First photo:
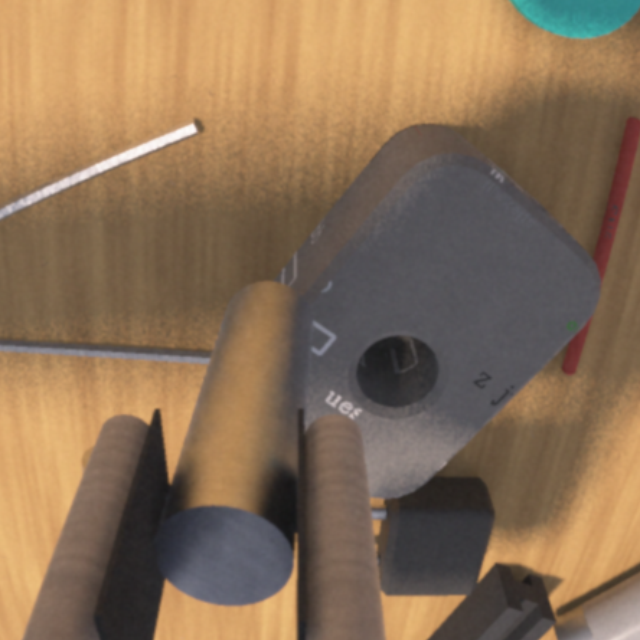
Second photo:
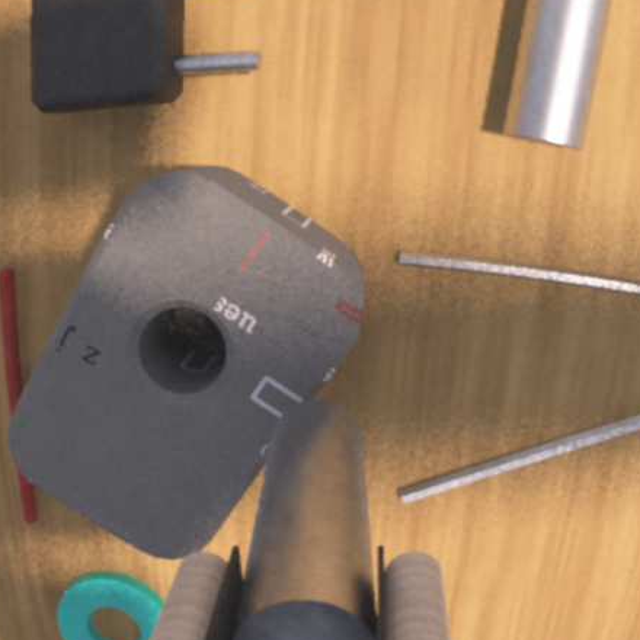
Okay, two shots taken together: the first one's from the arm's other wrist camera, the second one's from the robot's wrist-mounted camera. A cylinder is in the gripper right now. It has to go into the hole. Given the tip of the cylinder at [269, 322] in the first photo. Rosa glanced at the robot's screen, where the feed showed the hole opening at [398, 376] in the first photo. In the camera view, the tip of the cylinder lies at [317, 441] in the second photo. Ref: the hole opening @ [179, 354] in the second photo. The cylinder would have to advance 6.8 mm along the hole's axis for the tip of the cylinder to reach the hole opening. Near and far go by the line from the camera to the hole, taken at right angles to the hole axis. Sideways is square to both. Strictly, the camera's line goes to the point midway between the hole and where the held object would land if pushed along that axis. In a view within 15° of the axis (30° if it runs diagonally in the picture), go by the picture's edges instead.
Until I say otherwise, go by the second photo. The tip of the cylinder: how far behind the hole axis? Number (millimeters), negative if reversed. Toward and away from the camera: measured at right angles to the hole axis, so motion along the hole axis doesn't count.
1.3

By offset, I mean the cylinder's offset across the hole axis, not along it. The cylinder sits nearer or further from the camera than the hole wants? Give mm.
Further, 1.3 mm.

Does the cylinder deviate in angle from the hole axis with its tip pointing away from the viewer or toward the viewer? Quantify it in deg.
Away, 2 degrees

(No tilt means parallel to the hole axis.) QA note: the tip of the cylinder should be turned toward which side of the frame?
Right

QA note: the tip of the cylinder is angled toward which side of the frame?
Left

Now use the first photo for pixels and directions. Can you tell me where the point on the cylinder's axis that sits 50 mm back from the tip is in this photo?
[236, 488]

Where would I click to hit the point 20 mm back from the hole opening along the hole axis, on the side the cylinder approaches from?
[410, 430]

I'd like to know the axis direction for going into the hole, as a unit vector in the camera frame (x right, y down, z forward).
[0.00, -0.54, 0.84]

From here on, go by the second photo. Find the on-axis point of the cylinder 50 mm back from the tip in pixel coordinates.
[308, 593]

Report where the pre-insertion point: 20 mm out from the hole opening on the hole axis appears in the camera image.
[150, 387]

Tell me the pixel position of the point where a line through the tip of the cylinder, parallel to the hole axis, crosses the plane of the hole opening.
[320, 428]

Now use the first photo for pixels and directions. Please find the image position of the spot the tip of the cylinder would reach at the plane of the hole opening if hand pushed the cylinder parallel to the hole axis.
[270, 307]
